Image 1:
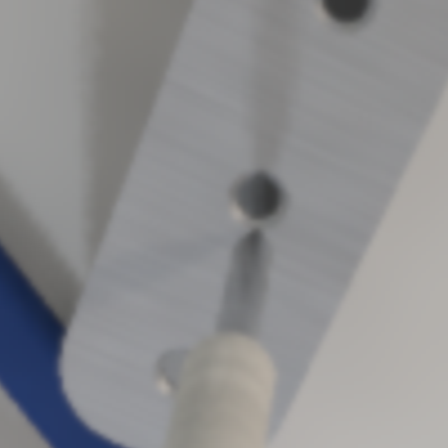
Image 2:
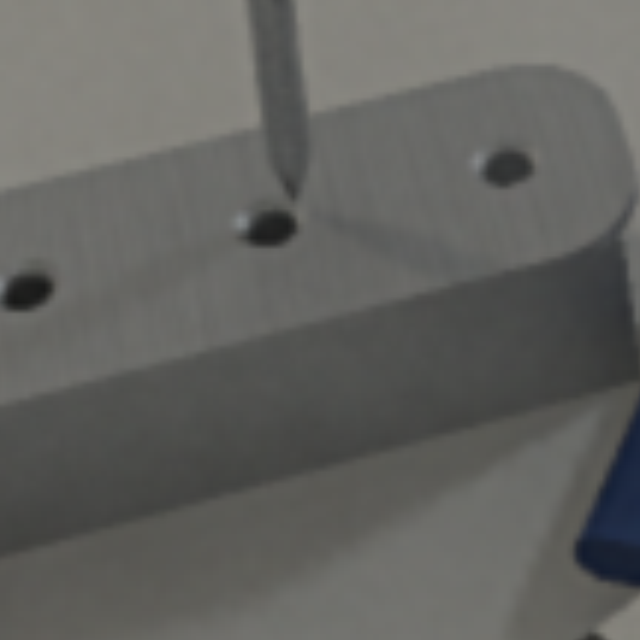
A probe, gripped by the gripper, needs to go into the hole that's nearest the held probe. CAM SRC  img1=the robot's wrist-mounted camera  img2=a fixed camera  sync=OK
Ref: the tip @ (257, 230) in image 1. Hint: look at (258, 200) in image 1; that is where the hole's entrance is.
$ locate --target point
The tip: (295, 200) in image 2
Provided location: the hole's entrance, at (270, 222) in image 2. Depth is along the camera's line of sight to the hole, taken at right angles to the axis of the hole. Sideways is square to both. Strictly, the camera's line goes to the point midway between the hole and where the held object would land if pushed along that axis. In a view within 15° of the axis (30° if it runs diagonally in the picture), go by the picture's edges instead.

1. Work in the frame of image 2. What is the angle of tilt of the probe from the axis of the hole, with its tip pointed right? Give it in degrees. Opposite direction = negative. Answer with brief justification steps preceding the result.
Tip at (295, 200)
20 mm back along its center line: (278, 67)
If it were straight, that would be at (266, 69)
The difference has a component of 11.9 px right
At about 9.92 px/mm, that's 11.9 / 9.92 = 1.2 mm
Its back end leans asin(1.2 / 20) = 3° that way, so its tip points left
So: -3
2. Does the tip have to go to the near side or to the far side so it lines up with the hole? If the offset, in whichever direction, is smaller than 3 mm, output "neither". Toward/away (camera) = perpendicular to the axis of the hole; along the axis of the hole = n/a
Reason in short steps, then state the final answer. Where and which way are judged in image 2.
Image 2: tip at (295, 200), hole at (270, 222)
Image 1: tip at (257, 230), hole at (258, 200)
Let g be the gap along the axis, d the offset away from image 2's camera, and s the offset to the right in image 2
s ≈ 3.1 mm
In image 2 it looks 1.7 mm out along the axis: 0.7 g + 0.72 d = 1.7
In image 1 it looks 0.5 mm across the axis (right is positive): 0.97 d - 0.26 s = 0.5
Solving: g = 1.0 mm, d = 1.3 mm
So: neither
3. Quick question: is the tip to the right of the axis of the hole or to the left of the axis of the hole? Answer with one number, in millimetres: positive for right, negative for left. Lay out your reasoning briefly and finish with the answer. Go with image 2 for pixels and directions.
Tip at (295, 200), hole at (270, 222)
Gap along the axis ≈ 1.1 mm
Pushed straight in, it lands at (296, 206)
Its miss has a component of 29.6 px right
Scale that way ≈ 9.63 px/mm
Offset = 29.6 / 9.63 = 3.1 mm
So: 3.1
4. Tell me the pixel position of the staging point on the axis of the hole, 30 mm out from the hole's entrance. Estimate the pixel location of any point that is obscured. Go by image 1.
(244, 292)
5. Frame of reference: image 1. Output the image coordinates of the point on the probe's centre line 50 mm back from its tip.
(218, 431)
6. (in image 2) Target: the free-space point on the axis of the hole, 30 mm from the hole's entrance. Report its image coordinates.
(224, 23)
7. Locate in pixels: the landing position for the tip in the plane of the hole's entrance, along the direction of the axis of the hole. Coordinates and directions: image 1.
(258, 227)
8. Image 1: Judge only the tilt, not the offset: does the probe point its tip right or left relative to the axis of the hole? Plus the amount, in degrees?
right, 1°
